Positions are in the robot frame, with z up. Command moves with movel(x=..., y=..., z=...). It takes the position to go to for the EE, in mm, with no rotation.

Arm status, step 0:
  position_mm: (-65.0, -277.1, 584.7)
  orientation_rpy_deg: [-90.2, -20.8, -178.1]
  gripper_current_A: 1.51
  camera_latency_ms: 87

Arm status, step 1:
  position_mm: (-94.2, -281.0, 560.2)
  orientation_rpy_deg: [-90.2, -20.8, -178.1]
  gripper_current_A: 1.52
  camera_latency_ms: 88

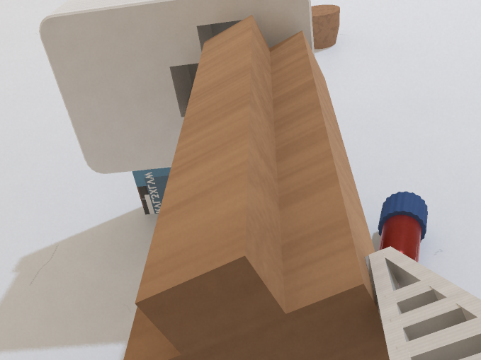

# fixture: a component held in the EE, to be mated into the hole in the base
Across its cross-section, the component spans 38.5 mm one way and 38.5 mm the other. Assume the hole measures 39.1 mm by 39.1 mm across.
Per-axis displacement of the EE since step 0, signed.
(-29.2, -3.9, -24.5)
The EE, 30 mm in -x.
movel(x=-124.2, y=-281.0, z=560.2)
